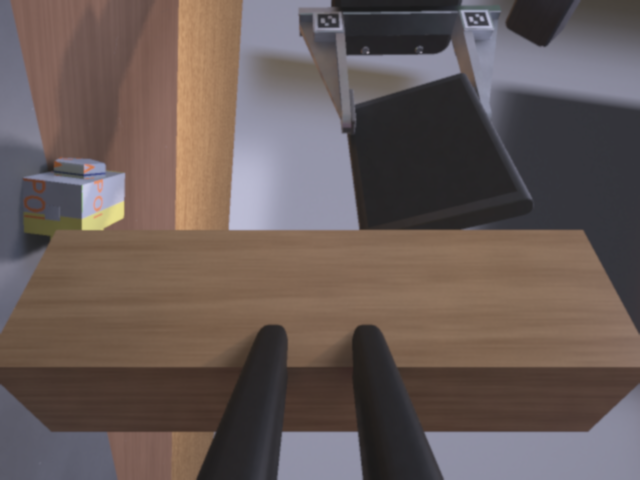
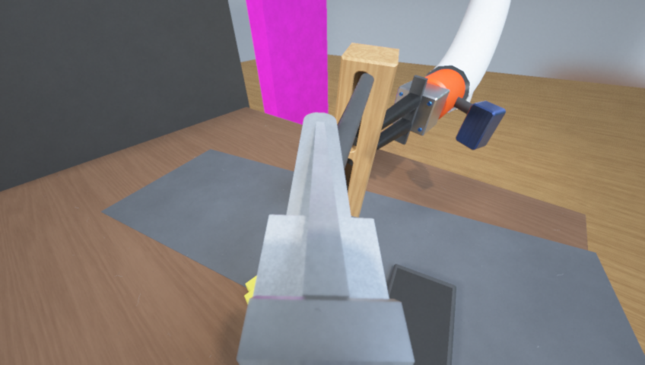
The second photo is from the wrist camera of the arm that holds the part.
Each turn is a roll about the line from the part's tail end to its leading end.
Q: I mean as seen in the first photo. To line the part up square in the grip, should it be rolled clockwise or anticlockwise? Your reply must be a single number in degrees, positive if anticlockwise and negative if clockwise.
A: -18
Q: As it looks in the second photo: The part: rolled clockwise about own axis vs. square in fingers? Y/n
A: Yes
